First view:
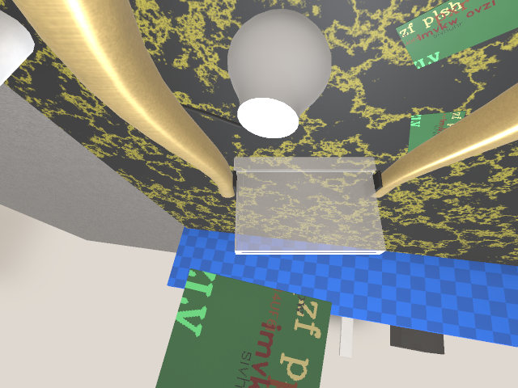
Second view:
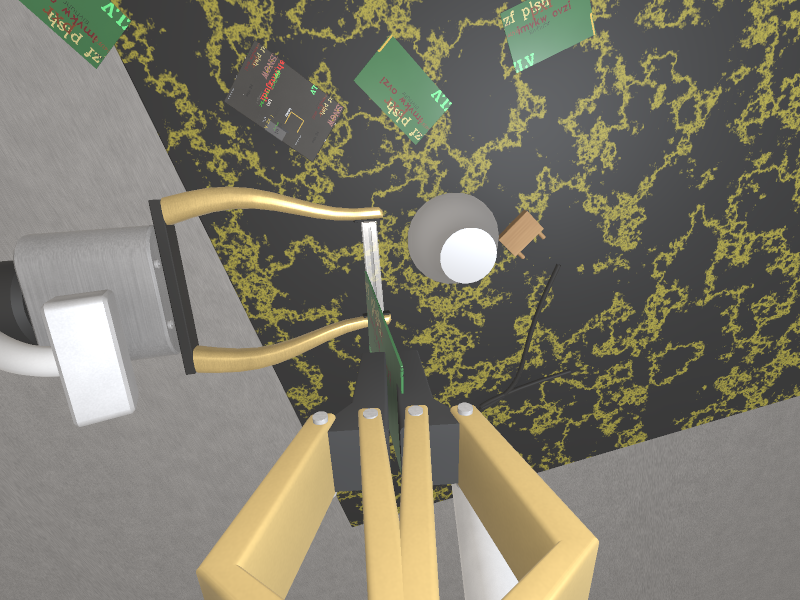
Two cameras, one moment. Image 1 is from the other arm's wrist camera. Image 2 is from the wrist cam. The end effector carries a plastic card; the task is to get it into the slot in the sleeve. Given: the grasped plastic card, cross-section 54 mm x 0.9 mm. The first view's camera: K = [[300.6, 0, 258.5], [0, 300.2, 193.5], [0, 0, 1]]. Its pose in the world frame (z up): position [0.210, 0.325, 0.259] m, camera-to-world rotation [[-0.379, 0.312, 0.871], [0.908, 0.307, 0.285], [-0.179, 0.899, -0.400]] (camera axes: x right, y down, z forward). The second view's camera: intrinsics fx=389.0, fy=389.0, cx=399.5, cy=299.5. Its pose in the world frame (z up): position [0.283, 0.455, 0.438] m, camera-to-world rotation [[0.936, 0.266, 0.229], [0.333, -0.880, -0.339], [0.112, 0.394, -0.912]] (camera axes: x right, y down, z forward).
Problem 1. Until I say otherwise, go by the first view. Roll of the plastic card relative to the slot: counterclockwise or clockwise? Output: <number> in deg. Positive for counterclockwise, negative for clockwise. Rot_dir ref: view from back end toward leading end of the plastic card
-1
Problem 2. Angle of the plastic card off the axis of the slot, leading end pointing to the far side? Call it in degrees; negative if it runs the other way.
-6
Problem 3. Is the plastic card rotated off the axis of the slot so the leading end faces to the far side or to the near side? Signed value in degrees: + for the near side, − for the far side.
+6
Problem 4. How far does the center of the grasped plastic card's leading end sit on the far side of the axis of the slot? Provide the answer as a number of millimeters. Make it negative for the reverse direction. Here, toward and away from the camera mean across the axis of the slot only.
-6.8
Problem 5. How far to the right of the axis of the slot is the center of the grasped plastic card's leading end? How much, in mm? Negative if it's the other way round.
-19.4
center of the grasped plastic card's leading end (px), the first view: (260, 285)
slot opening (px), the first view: (308, 252)
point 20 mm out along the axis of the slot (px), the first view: (312, 304)
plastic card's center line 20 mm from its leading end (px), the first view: (247, 342)
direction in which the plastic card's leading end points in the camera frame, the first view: [0.23, -0.93, 0.30]
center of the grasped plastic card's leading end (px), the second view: (368, 316)
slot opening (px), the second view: (373, 276)
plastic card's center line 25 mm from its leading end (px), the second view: (375, 340)
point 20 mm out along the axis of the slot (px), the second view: (374, 282)
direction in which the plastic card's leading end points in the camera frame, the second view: [-0.22, -0.43, 0.88]
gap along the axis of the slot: 13.5 mm
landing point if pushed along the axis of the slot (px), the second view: (368, 310)
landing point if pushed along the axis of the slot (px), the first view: (260, 249)
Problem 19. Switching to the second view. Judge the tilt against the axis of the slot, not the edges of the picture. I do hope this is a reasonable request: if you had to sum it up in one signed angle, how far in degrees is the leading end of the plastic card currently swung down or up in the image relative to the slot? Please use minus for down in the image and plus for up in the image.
+12°
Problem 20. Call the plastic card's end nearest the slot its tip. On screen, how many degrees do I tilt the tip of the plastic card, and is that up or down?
12°, down
